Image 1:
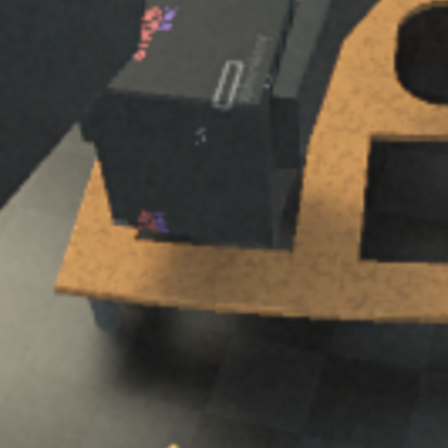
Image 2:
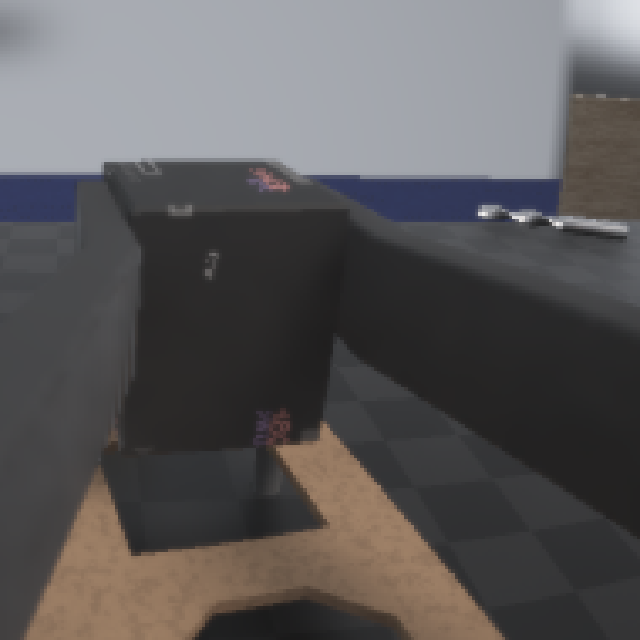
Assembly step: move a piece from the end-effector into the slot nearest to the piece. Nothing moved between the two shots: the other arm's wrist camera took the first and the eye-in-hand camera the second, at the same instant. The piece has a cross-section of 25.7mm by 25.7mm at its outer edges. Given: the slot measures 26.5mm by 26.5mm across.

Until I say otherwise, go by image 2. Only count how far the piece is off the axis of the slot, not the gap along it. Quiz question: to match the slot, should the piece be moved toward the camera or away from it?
Toward it

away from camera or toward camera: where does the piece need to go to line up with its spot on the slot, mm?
toward camera, 6 mm

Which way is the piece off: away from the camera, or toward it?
away

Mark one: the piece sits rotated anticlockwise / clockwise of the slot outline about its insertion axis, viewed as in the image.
clockwise

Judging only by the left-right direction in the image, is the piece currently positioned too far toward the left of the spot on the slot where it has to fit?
Yes

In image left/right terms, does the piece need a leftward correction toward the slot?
No
